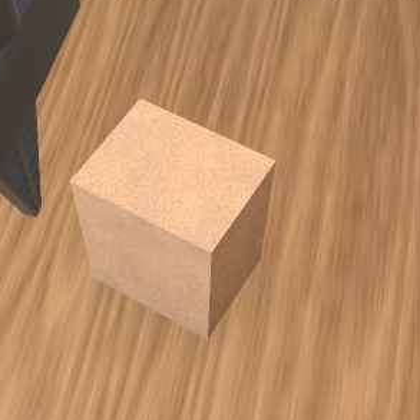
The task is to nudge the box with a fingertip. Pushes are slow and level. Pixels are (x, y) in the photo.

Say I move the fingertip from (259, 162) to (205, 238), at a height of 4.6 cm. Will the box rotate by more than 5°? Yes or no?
Yes
